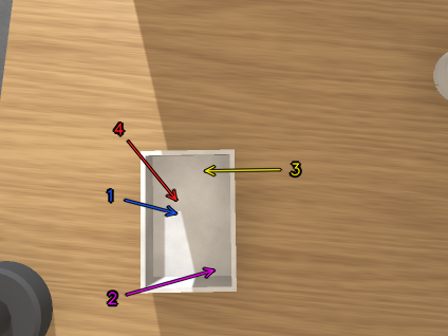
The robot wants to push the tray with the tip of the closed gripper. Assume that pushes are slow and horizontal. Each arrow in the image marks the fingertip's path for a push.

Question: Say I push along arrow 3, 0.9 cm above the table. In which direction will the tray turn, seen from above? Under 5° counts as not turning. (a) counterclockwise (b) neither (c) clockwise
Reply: a
